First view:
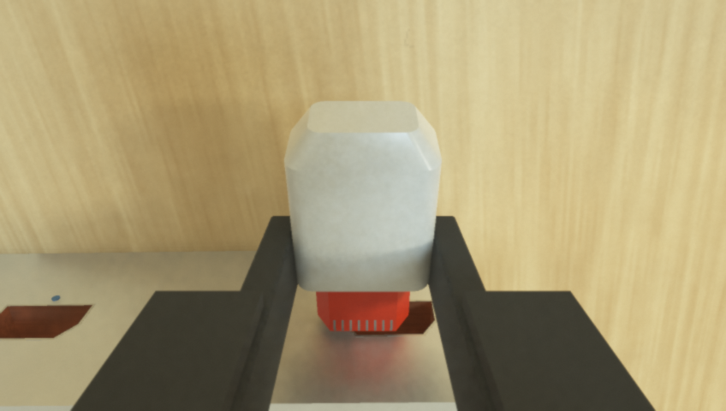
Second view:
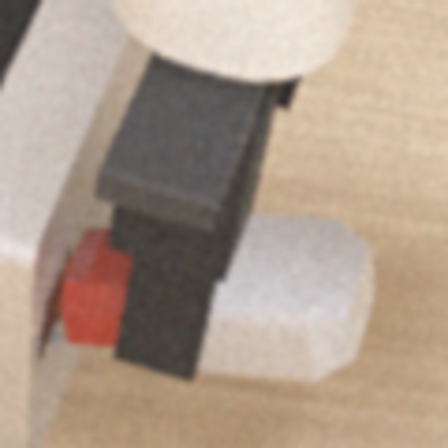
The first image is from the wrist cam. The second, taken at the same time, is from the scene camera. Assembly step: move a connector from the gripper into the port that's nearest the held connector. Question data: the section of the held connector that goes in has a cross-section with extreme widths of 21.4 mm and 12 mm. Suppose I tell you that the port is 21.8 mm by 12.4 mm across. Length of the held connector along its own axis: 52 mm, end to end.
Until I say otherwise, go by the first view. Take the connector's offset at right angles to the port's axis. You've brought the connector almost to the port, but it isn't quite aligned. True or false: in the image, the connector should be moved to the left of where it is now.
False
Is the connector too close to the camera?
Yes.
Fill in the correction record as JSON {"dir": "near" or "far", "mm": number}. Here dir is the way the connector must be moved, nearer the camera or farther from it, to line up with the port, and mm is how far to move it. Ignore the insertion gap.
{"dir": "far", "mm": 0.8}
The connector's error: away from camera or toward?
Toward the camera.
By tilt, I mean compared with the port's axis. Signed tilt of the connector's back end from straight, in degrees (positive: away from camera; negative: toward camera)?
-10.3°
